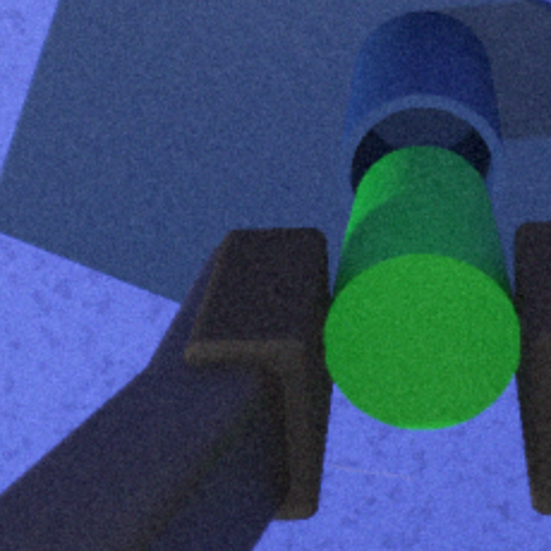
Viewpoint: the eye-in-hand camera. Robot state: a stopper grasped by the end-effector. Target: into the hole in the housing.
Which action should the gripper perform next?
It's lined up and straight, so guide it straight in.
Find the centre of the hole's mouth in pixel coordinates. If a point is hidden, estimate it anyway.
(422, 176)
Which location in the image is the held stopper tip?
(422, 210)
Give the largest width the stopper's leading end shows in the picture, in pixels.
136 px
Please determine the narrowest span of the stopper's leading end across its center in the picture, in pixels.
126 px
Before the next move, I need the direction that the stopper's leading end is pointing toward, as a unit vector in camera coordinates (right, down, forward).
[0.02, -0.43, 0.90]
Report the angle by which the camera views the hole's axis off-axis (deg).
20.1°
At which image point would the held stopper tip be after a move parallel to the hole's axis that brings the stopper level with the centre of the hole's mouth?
(422, 177)
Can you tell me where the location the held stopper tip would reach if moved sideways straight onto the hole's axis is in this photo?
(422, 210)
